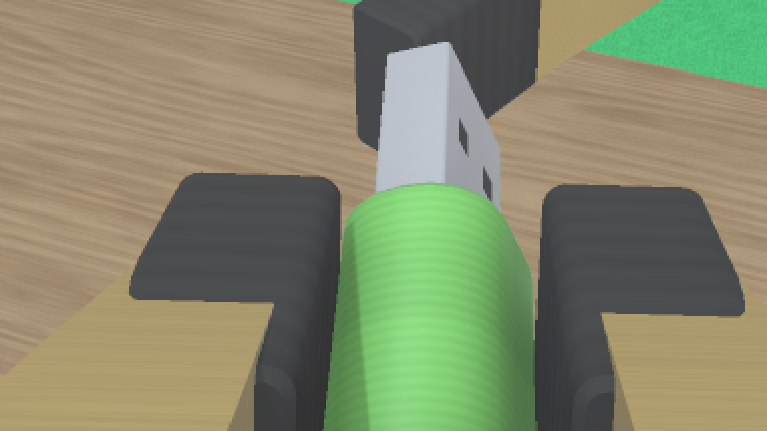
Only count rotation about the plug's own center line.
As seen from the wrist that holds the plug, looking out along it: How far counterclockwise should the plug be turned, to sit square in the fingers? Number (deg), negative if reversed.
-19.7
